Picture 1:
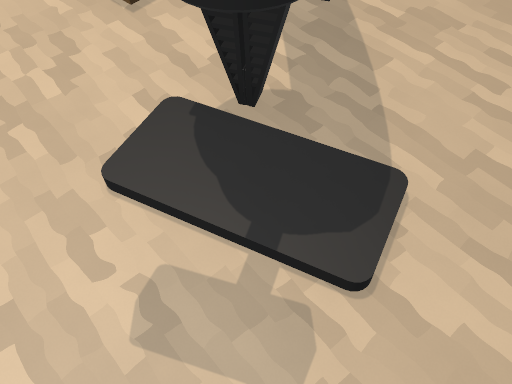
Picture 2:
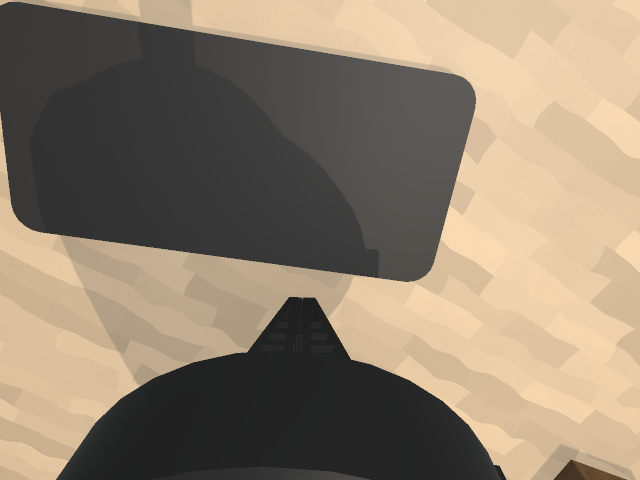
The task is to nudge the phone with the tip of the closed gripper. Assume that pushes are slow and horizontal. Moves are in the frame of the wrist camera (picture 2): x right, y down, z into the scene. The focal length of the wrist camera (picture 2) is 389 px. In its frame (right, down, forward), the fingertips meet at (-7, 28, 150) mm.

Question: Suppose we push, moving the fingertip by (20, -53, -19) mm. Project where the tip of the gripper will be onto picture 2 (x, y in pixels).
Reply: (359, 165)

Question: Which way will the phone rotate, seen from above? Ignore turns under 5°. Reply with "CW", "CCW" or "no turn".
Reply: CCW
